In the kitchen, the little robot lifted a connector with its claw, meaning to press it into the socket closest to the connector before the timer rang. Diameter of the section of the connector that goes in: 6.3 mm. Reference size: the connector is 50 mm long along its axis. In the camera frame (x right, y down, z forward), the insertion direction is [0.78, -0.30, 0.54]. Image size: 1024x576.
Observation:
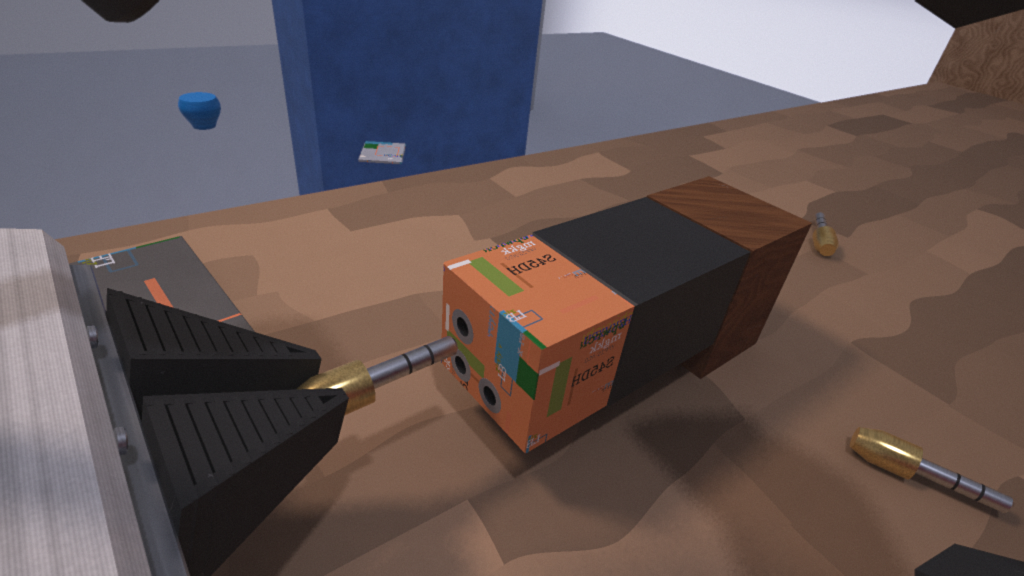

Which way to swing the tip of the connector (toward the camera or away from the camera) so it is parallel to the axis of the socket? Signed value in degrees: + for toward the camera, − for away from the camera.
0
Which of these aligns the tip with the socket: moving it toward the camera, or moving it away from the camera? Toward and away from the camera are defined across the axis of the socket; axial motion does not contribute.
Away
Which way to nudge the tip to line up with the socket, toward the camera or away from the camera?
Away
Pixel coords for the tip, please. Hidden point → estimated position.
[453, 344]
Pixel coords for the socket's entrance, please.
[462, 326]
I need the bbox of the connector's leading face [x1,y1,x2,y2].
[450, 337, 457, 350]
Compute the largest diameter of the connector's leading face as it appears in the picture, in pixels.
14
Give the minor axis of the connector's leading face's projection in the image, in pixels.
6
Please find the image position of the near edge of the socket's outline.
[467, 324]
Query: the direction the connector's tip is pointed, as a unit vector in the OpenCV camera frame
[0.78, -0.30, 0.54]
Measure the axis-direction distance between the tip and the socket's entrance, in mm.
7.2
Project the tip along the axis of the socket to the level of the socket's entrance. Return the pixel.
[472, 336]
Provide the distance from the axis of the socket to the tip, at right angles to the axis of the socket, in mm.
5.8
